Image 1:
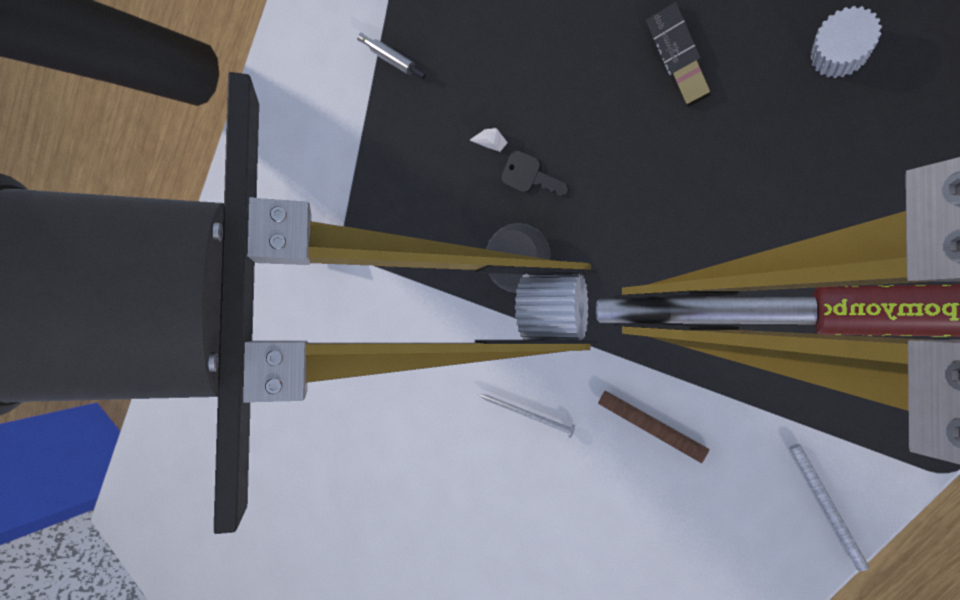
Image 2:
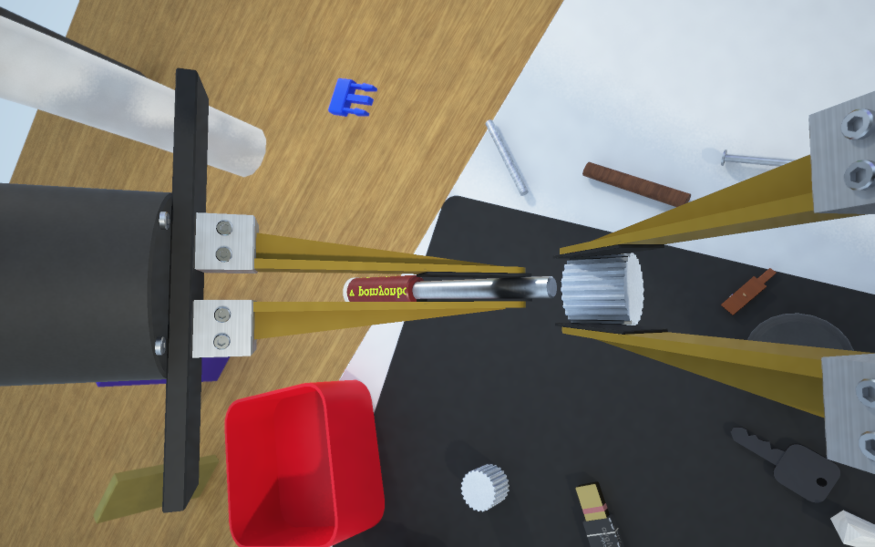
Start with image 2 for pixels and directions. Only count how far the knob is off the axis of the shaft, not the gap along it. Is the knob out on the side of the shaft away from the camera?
Yes
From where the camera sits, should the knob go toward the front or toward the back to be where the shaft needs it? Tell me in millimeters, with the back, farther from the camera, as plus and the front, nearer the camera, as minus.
-4.0 mm
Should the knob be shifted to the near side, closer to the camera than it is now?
Yes
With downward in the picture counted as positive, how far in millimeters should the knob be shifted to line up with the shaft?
-1.3 mm
